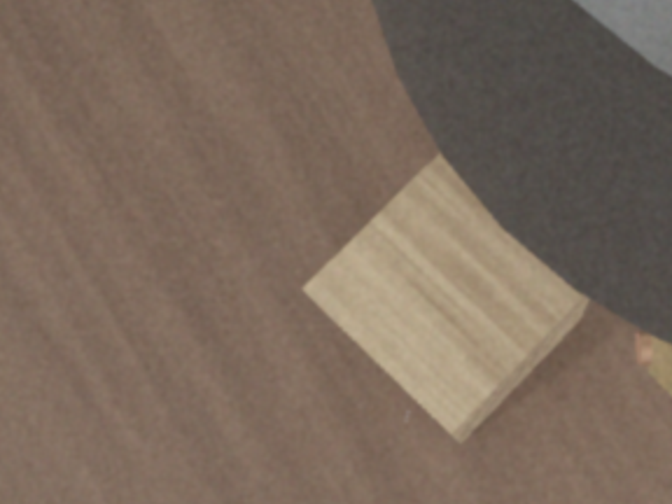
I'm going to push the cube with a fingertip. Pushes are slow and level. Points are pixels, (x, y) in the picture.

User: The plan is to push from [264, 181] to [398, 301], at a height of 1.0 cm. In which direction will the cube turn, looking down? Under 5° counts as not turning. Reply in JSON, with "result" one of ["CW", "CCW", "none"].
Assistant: {"result": "CCW"}
